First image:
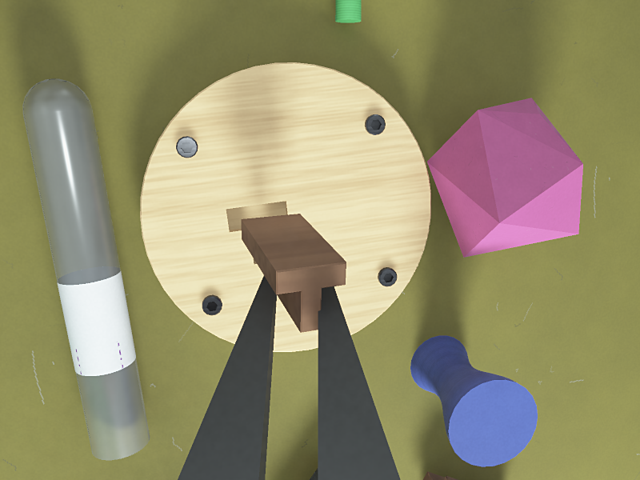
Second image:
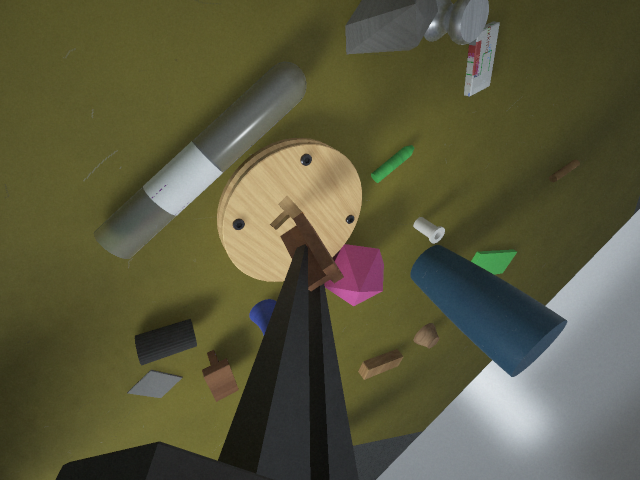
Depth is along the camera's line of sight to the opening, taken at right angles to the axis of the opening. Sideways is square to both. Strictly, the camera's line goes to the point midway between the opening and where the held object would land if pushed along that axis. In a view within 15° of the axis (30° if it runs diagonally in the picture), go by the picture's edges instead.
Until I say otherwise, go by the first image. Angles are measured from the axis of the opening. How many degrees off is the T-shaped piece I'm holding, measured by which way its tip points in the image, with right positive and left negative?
-9°
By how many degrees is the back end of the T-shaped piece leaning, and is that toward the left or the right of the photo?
9°, toward the right.
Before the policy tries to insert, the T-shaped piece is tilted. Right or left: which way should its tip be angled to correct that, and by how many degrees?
Right, 9 degrees
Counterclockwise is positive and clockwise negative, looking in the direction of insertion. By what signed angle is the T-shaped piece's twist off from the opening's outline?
-5°
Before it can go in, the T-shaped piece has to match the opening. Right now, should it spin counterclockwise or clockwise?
counterclockwise
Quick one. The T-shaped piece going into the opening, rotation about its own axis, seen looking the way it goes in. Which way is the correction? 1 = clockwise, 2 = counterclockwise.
2
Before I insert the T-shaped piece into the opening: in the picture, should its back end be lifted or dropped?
Lifted
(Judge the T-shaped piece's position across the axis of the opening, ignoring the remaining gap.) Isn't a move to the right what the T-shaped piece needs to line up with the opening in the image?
No
